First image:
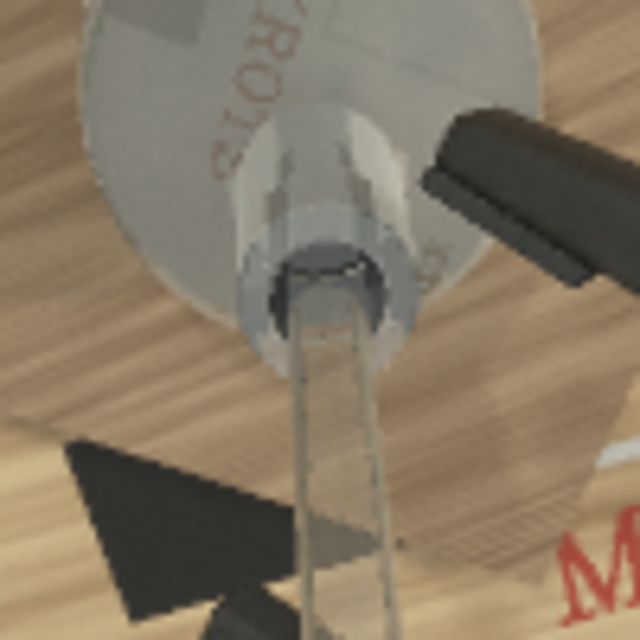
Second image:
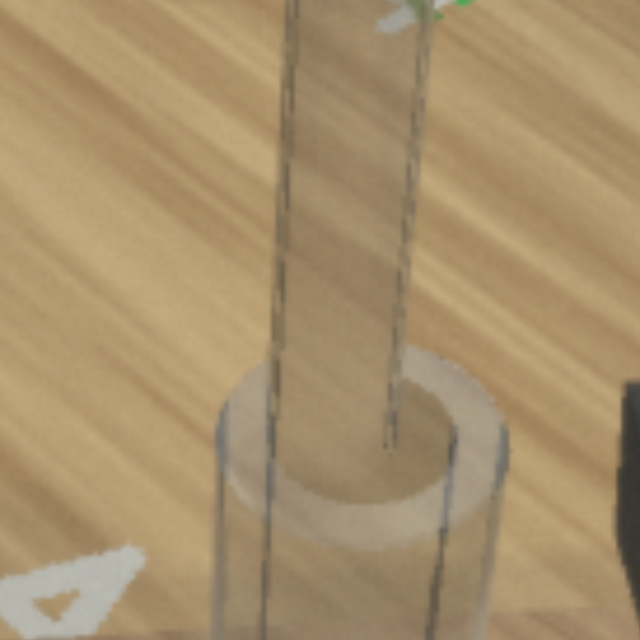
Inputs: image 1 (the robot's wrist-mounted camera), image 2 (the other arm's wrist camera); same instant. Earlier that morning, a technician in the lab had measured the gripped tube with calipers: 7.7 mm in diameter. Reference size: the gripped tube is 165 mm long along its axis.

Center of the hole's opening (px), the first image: (327, 300)
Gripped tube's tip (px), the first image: (326, 325)
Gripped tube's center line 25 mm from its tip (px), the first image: (335, 434)
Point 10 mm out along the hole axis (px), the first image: (331, 340)
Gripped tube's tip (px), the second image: (330, 435)
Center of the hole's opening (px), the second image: (362, 435)
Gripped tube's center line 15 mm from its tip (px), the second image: (343, 248)
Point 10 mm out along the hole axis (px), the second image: (372, 314)
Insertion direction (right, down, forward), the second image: [0.00, 0.68, 0.73]
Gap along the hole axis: 0.8 mm
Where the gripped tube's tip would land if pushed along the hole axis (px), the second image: (329, 444)
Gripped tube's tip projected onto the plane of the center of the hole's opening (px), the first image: (326, 322)
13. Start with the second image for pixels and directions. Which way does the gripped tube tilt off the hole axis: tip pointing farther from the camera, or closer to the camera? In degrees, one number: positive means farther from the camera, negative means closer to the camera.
0.0
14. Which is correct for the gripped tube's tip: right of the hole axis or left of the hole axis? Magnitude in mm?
1.9 mm left
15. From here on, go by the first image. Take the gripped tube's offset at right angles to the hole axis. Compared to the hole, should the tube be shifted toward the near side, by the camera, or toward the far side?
Toward the near side, 2.1 mm.
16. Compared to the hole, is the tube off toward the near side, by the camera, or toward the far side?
Toward the far side, 2.1 mm.
